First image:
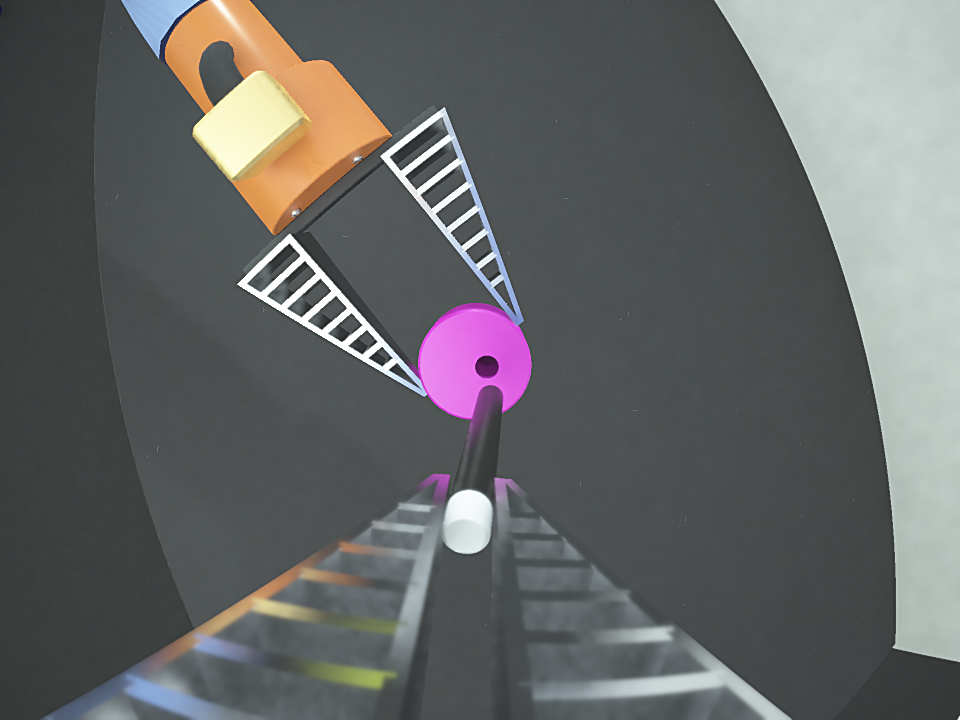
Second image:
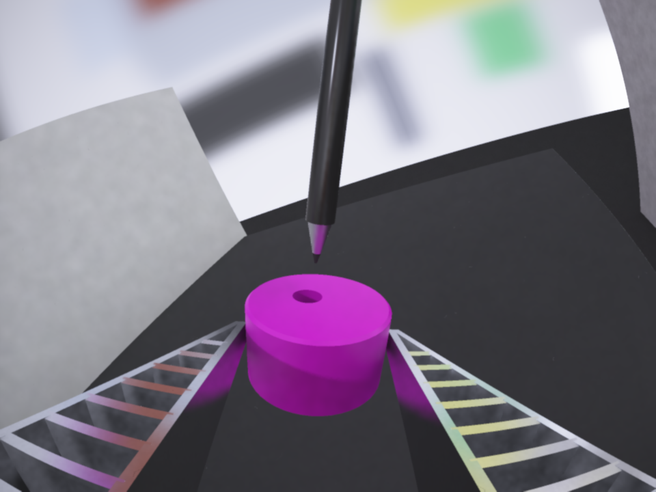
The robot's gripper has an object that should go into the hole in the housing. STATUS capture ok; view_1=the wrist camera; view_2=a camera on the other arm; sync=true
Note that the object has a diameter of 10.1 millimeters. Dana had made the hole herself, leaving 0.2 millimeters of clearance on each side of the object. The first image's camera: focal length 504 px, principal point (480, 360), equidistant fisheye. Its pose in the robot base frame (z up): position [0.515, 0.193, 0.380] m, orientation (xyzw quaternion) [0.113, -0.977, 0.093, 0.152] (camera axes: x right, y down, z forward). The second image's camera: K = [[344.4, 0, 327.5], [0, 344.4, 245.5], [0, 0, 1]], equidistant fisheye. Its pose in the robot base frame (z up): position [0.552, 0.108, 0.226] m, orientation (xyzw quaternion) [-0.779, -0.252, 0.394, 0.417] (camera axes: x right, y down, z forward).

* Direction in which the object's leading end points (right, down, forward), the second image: [-0.11, 0.93, 0.34]
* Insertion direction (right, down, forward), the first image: [0.02, -0.21, 0.98]
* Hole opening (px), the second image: (307, 296)
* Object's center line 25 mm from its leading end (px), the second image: (323, 193)

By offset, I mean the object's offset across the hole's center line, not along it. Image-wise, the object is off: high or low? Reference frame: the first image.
Low

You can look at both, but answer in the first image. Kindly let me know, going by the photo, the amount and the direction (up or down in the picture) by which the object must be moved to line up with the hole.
Up, 6 mm

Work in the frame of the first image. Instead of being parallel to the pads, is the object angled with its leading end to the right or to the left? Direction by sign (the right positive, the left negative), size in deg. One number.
3

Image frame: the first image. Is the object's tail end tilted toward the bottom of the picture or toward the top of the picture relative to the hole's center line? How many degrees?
0°
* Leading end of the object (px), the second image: (315, 262)
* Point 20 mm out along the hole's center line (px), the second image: (310, 241)
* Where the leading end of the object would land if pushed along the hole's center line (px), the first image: (492, 381)
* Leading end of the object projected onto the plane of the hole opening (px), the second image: (313, 288)
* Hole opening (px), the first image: (486, 367)
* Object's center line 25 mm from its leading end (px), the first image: (489, 404)
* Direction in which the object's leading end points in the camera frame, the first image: [0.07, -0.20, 0.98]
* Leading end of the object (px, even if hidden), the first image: (492, 387)
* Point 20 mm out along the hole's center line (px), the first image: (486, 378)
